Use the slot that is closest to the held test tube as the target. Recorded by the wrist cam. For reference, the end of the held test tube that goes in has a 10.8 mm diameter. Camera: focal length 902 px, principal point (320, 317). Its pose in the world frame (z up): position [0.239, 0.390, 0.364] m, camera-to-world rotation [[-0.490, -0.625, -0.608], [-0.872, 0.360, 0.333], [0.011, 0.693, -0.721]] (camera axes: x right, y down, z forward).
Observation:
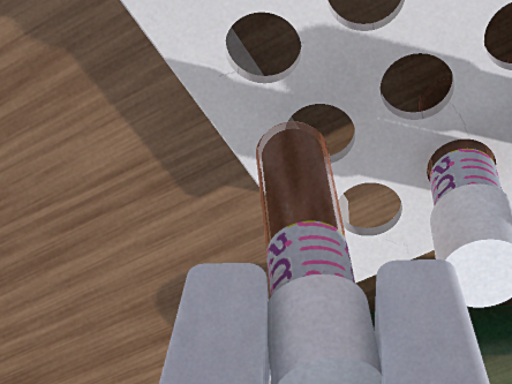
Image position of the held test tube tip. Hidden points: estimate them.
(291, 148)

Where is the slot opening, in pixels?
(319, 135)

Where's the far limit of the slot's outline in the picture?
(319, 165)

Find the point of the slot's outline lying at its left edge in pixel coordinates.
(284, 135)

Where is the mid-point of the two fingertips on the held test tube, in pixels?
(322, 313)

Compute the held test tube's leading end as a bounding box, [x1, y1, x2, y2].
[259, 121, 322, 174]

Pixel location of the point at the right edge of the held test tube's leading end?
(323, 146)

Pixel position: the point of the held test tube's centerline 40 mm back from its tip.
(322, 346)

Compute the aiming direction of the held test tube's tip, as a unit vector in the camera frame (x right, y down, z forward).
[-0.11, -0.72, 0.68]

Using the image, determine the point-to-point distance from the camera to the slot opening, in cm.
14.7 cm

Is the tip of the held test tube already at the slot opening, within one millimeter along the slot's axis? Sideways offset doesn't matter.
No

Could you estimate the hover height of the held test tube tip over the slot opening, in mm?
8.6 mm

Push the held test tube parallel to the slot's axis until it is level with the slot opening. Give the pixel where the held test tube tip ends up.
(291, 118)

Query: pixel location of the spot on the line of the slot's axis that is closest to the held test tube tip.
(320, 166)

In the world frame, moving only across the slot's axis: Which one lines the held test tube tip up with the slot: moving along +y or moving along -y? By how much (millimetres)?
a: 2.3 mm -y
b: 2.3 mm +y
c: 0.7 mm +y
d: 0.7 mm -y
a

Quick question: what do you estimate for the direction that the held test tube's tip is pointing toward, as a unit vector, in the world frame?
[0.09, 0.07, -0.99]

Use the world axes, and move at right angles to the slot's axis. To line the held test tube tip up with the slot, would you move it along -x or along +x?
-x

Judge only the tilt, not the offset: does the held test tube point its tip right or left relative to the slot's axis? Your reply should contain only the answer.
Left

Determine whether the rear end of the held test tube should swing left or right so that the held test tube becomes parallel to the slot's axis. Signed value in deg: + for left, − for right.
6

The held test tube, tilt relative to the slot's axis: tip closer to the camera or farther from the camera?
Closer

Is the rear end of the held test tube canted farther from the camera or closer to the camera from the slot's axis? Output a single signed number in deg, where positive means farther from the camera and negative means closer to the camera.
3

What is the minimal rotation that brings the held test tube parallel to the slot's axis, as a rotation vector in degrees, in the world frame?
[-4, 5, 0]

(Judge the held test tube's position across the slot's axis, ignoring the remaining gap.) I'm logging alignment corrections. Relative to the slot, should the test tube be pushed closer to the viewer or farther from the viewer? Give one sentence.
It should be pushed farther from the viewer.

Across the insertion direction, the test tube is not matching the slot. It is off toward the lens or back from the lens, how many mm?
Toward the lens, 3.1 mm.
